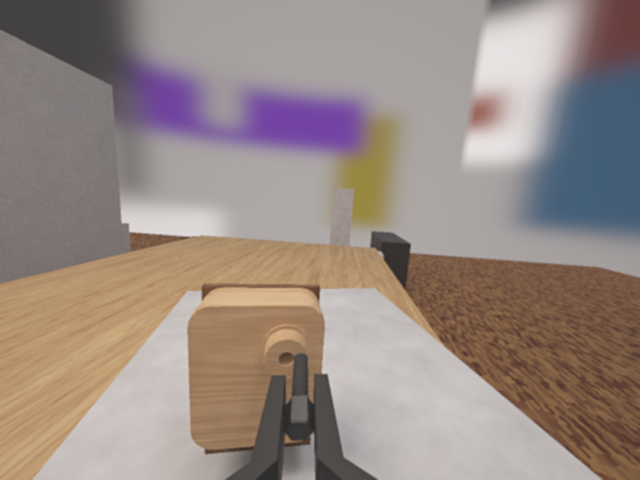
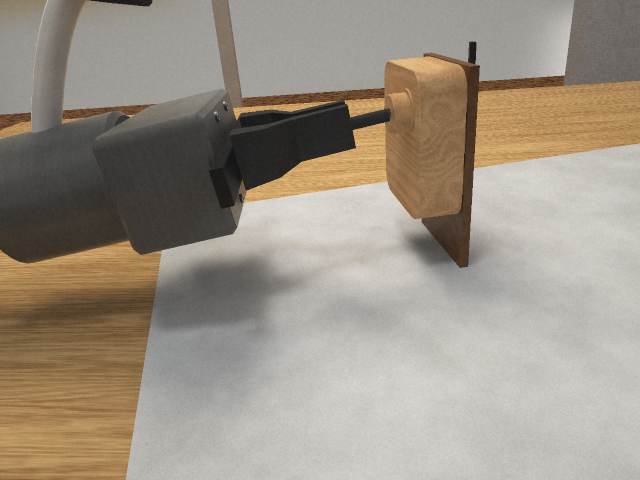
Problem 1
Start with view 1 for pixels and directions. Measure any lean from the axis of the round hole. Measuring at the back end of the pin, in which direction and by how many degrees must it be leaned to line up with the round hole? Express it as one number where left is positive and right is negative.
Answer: -6°
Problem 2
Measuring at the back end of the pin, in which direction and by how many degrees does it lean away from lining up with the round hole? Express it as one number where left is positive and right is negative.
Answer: +6°
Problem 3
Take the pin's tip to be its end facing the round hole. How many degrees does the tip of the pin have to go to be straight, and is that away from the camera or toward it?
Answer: 7°, away from the camera
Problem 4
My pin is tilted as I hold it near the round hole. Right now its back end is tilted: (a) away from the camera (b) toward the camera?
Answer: a
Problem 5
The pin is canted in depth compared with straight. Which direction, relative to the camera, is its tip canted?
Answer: Toward the camera
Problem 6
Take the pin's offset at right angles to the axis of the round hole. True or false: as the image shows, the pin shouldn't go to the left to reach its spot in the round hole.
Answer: False
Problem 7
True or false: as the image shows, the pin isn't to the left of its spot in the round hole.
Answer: True
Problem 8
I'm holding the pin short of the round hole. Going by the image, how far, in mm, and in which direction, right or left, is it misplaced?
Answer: 6.8 mm, right
